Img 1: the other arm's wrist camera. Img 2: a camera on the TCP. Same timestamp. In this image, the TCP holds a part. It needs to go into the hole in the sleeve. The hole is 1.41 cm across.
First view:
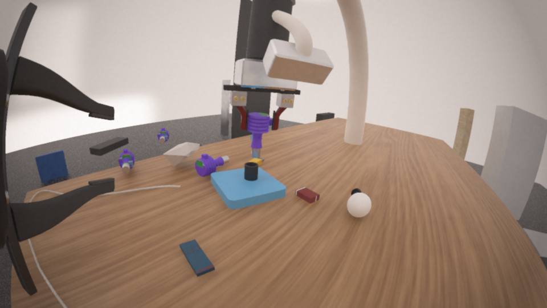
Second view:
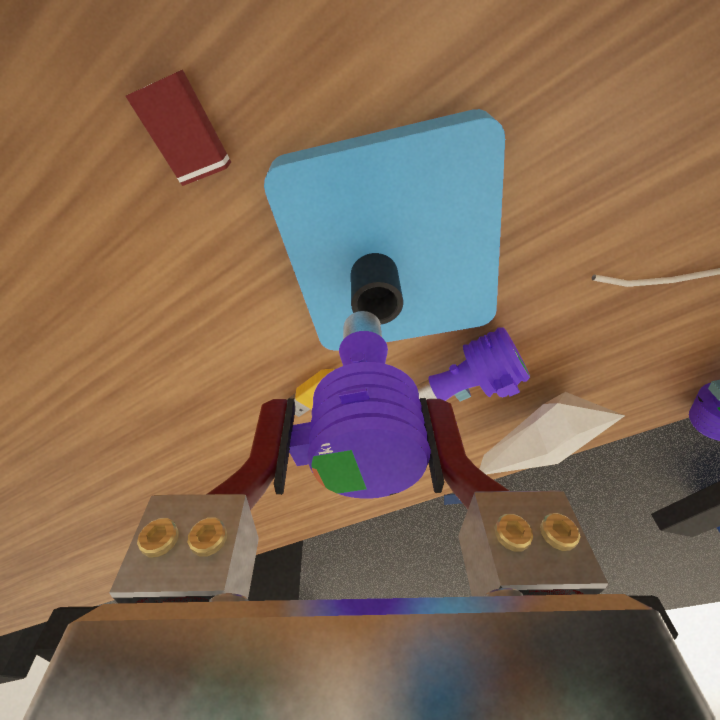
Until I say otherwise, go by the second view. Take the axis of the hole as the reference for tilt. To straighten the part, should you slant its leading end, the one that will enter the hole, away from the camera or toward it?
toward

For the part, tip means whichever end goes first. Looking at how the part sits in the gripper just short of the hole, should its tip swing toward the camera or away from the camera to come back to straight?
Its tip should swing 5° toward the camera.

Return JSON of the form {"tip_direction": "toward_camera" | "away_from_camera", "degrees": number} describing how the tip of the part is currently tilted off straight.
{"tip_direction": "away_from_camera", "degrees": 5}

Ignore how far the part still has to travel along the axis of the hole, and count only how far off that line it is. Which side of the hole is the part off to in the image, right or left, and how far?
Left, 5.8 mm

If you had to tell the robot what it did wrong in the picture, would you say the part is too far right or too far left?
I'd say it's too far left.

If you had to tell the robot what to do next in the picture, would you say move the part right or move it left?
I'd say move it right.
